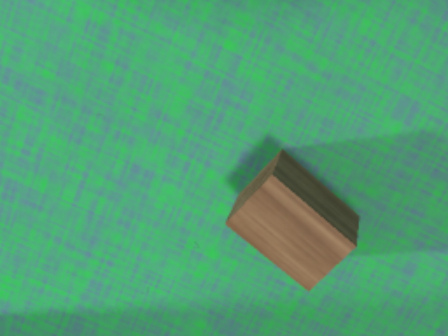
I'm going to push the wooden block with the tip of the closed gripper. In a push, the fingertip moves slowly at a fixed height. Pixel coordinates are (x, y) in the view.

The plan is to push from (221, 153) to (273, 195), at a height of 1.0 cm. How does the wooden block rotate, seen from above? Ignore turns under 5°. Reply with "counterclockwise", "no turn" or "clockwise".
no turn

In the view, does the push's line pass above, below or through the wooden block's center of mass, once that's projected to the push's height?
Through it

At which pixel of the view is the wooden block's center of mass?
(295, 219)

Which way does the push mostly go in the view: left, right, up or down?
right
